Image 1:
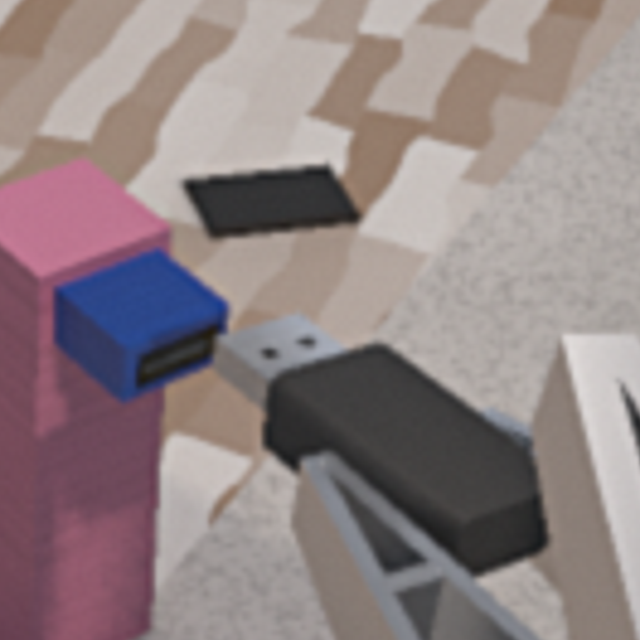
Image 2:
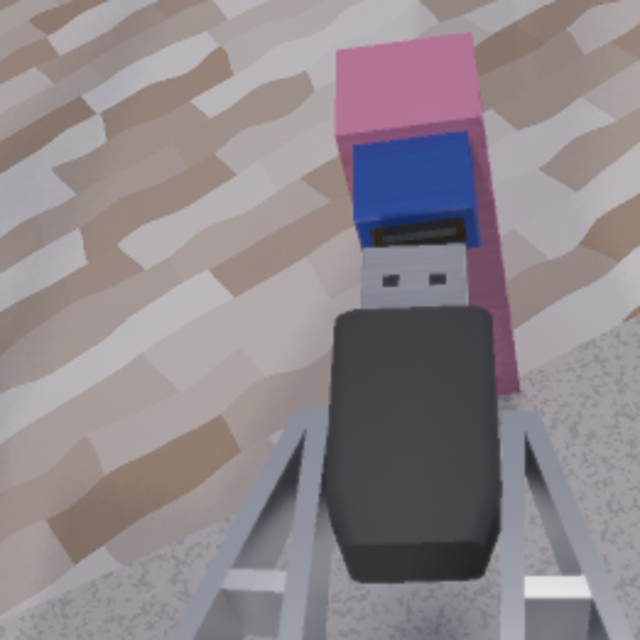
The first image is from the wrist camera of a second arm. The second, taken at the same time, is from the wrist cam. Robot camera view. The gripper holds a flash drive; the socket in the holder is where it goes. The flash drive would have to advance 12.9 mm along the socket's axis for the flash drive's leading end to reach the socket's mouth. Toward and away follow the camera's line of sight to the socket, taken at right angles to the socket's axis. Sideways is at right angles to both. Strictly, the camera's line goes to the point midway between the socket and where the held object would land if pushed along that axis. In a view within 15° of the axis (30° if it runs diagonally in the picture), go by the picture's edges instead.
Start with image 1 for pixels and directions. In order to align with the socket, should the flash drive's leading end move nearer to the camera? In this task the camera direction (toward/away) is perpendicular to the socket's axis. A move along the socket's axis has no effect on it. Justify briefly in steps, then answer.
Image 1: tip at (255, 340), socket at (178, 355)
Image 2: tip at (415, 258), socket at (418, 235)
Let g be the gap along the axis, d the offset away from image 1's camera, and s the offset downward in image 1
s ≈ -7.0 mm
In image 1 it looks 5.7 mm out along the axis: 0.79 g + 0.62 d + 0.01 s = 5.7
In image 2 it looks -0.5 mm across the axis (right is positive): 0.74 d - 0.68 s = -0.5
Solving: g = 12.9 mm, d = -7.1 mm
=> no
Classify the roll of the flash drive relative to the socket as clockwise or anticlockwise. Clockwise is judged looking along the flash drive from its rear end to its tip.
clockwise
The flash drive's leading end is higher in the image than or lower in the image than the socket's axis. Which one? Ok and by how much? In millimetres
higher, 7.0 mm
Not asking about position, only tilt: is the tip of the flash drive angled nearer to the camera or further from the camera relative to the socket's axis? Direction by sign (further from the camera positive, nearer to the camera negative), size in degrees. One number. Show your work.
If it were straight, the flash drive would be seen about 53° from end-on
It's seen about 49° from end-on
Its rear end leans 53 - 49 = 4° nearer to the camera, so its tip points further from the camera
=> 4
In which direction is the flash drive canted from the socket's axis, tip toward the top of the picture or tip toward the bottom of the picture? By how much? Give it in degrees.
0°
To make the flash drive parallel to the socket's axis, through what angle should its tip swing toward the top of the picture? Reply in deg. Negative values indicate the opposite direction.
0
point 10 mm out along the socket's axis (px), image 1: (231, 399)
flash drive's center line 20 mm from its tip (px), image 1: (370, 430)
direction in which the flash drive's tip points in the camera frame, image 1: [-0.50, -0.32, 0.81]
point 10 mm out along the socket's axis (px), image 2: (422, 293)
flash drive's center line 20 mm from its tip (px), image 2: (414, 392)
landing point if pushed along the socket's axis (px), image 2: (411, 181)
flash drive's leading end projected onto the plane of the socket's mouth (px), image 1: (185, 284)
